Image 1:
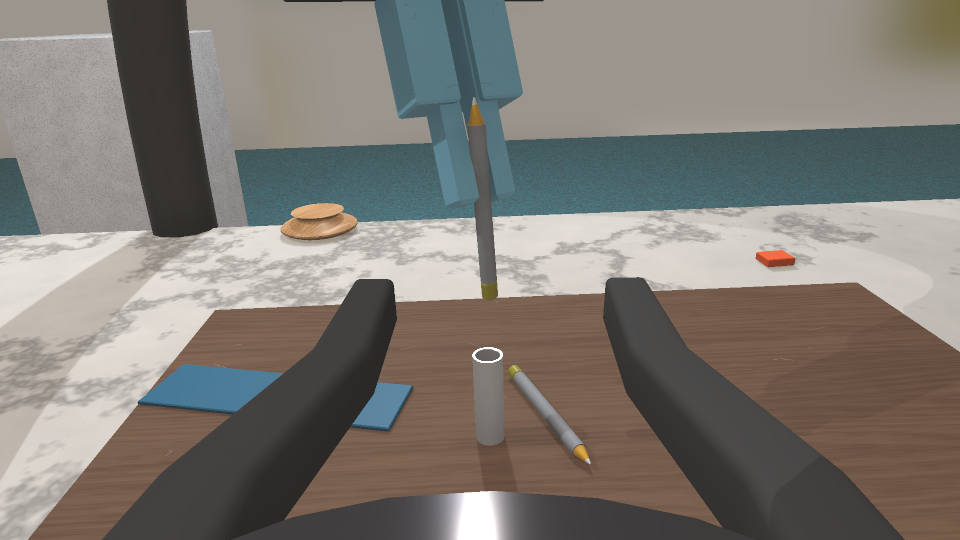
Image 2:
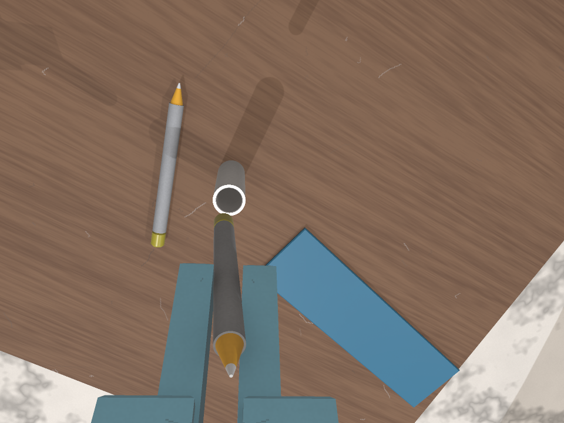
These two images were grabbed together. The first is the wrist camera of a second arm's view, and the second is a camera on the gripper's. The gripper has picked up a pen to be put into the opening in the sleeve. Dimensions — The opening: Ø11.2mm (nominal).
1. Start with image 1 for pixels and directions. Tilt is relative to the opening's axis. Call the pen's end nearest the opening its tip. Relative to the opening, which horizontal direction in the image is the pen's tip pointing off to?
Right
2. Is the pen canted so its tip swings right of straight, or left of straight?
Right
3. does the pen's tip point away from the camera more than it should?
yes
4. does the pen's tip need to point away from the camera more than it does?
no
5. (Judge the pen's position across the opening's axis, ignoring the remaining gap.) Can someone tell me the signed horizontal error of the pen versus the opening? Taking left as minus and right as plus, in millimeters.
+1.9 mm
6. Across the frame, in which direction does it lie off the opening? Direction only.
right
